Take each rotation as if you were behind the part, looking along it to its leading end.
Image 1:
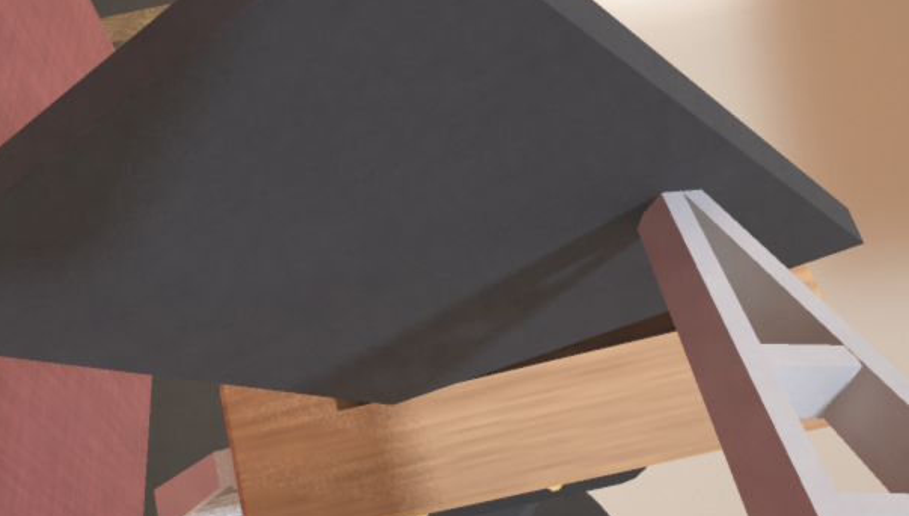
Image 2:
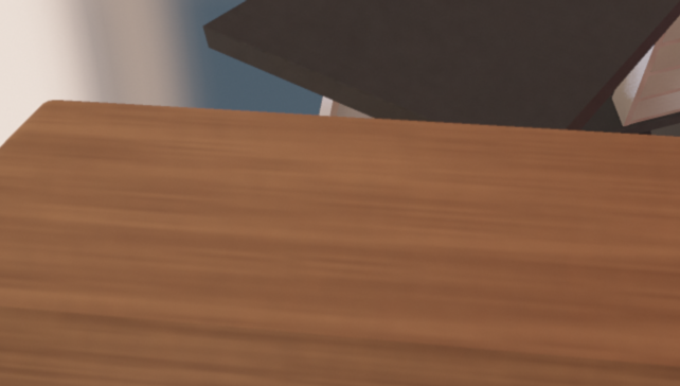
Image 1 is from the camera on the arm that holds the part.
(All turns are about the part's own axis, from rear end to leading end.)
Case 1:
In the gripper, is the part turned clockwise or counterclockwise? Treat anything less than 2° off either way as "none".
counterclockwise

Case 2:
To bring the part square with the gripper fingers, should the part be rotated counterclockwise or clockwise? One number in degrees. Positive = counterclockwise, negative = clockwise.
-12.4
